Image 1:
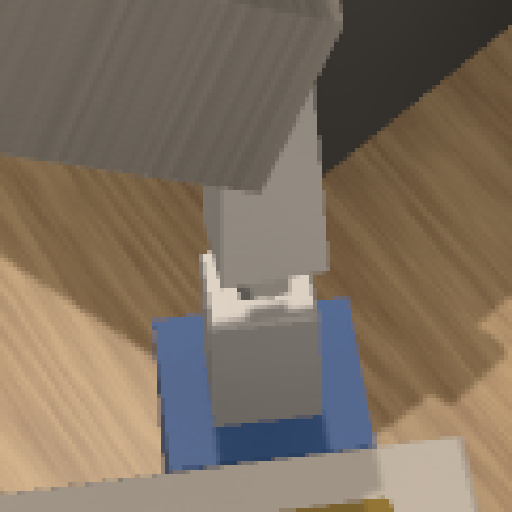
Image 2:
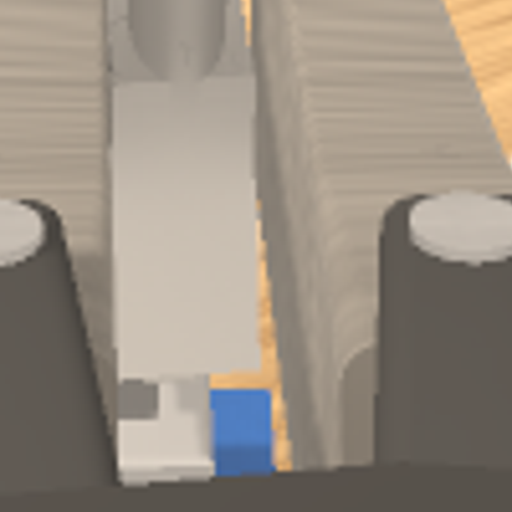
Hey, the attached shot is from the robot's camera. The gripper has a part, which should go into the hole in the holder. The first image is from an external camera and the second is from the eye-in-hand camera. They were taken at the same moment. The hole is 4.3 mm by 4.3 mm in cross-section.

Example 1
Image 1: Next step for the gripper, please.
Twist the part 4° clockwise, as seen from its tail end. Move the part 1 mm left and 3 mm farther from the camera. Then slide it straight in.
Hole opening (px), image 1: (258, 283)
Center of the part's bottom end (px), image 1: (267, 283)
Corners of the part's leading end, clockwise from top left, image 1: (243, 272), (282, 266), (290, 294), (251, 300)
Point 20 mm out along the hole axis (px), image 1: (253, 136)
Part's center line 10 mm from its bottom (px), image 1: (264, 210)
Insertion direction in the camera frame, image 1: [-0.02, 0.81, 0.59]
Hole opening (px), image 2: (125, 391)
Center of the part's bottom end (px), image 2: (170, 357)
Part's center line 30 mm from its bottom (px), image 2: (175, 41)
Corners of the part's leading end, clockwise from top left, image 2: (136, 334), (197, 330), (204, 380), (142, 385)
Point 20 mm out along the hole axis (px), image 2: (125, 194)
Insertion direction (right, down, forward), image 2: [0.03, 0.74, 0.68]
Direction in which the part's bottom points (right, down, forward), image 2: [0.03, 0.74, 0.68]
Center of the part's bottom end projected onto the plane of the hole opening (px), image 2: (170, 384)
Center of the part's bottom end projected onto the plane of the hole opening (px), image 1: (267, 303)
